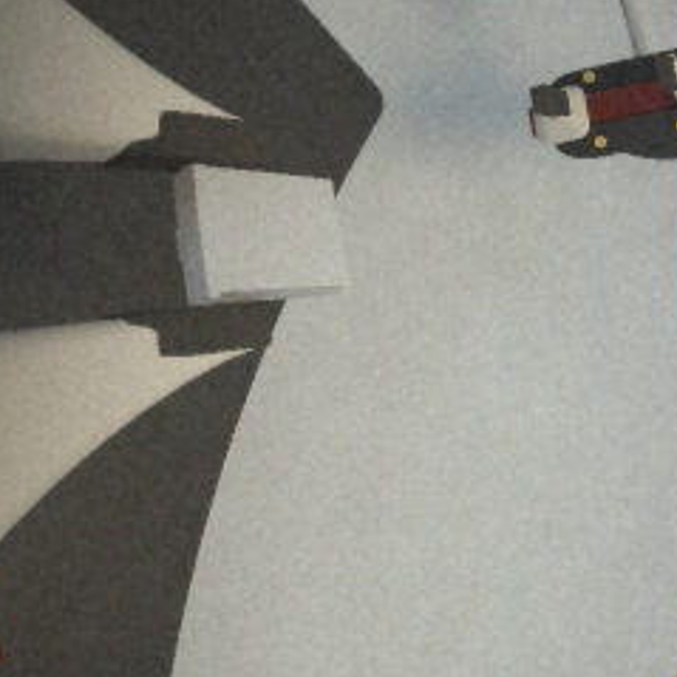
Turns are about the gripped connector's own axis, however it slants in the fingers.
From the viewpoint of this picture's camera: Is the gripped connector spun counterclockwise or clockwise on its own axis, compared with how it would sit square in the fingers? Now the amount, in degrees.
Counterclockwise, 14 degrees
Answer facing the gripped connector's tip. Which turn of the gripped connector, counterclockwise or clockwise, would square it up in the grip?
Counterclockwise
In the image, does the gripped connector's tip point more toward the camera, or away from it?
Away
